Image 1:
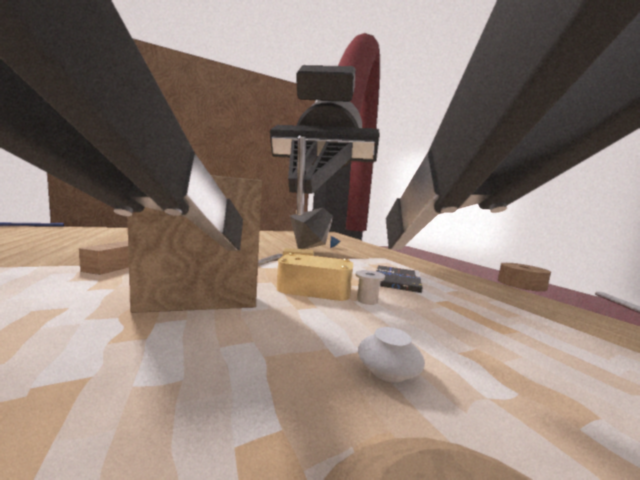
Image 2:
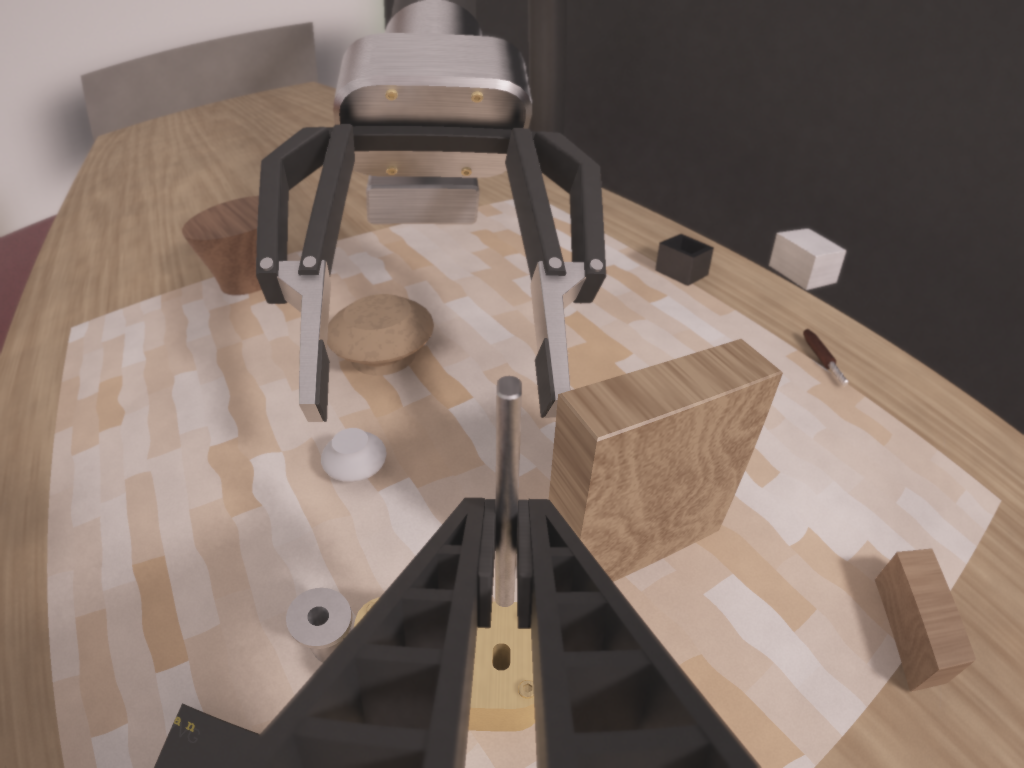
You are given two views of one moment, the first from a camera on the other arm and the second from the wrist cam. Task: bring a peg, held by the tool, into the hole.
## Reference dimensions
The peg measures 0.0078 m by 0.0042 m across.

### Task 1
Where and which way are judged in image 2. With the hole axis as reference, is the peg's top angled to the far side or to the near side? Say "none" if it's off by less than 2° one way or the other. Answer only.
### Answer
Far side
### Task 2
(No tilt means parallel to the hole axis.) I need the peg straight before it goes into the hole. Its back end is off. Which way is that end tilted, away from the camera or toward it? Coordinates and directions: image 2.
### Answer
Away from the camera.
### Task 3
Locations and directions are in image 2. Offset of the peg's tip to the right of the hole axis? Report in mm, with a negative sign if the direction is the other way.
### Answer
+0.7
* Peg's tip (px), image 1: (300, 213)
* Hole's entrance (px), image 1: (298, 258)
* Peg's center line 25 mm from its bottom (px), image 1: (300, 179)
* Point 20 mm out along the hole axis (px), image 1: (299, 232)
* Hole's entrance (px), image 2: (501, 656)
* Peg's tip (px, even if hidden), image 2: (504, 594)
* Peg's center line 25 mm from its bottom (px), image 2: (506, 512)
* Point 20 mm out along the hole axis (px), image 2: (501, 624)
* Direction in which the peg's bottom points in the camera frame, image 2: [-0.02, 0.88, 0.48]
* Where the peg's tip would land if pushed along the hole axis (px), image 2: (504, 655)
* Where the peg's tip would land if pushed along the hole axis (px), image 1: (297, 258)
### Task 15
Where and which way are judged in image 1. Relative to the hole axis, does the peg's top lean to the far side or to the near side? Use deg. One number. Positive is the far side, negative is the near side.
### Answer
-10
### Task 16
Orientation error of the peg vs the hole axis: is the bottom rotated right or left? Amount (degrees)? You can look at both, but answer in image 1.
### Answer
Right, 2°
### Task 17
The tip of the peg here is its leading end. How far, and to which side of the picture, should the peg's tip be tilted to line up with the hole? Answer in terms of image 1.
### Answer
2° to the left
